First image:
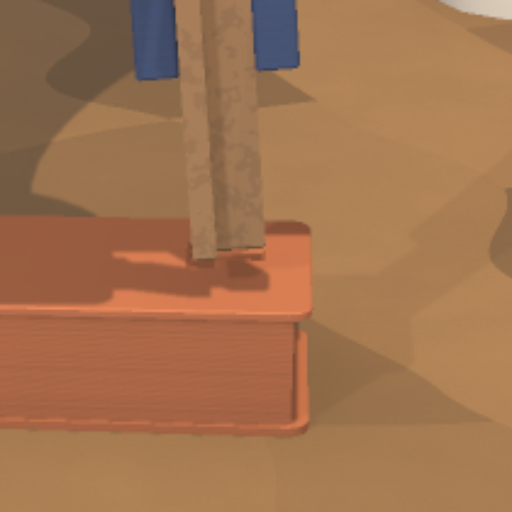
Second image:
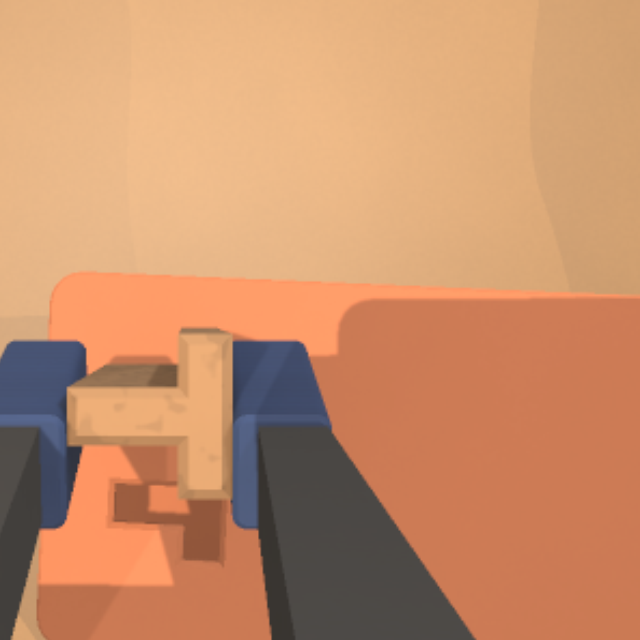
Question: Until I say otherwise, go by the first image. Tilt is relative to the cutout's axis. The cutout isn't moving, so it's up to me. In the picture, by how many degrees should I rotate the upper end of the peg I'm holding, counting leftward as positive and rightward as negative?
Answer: -4.7°
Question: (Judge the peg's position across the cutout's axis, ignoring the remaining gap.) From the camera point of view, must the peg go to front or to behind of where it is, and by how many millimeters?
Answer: To behind, 17.0 mm
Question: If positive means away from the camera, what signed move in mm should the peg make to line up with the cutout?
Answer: +17.0 mm
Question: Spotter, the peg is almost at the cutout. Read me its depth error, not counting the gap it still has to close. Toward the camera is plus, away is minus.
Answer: +17.0 mm
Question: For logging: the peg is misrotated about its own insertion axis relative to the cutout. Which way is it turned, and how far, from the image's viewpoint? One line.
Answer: counterclockwise 2.6 degrees
